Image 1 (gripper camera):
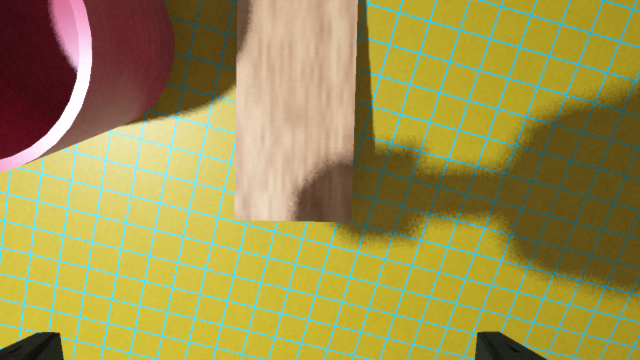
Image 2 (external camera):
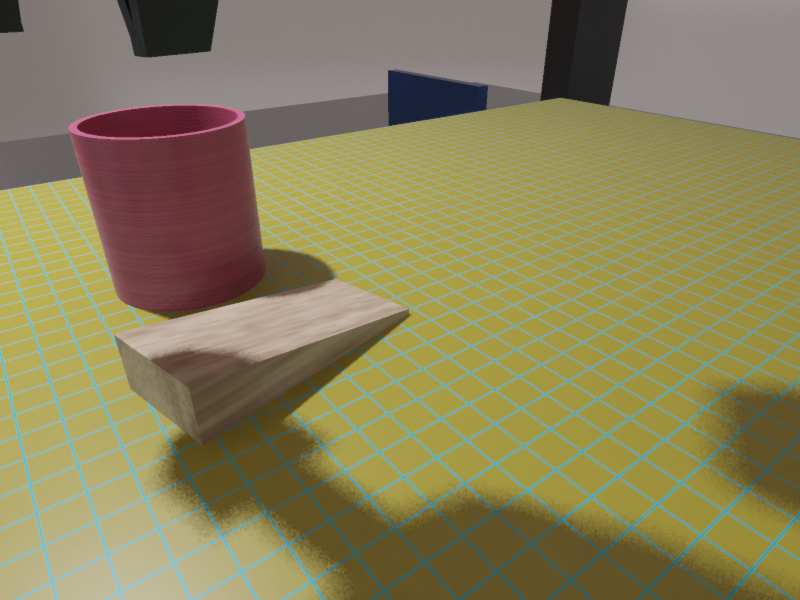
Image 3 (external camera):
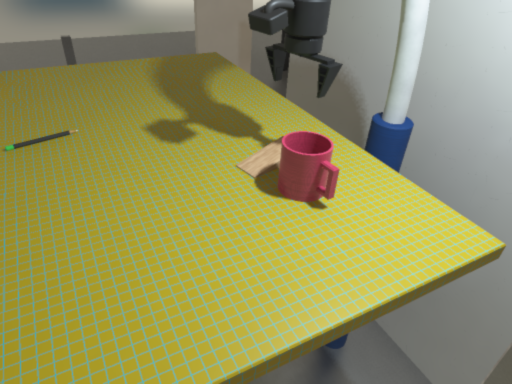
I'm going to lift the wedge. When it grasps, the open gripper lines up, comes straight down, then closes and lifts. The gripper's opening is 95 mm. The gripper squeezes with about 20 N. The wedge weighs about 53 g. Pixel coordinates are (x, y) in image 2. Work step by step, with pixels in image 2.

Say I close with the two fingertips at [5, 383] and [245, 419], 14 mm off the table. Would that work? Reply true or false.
Way in: clear.
The fingers overlap it by 12 mm from their tips.
They only catch its edge, so the first finger pushes it aside.
Answer: false
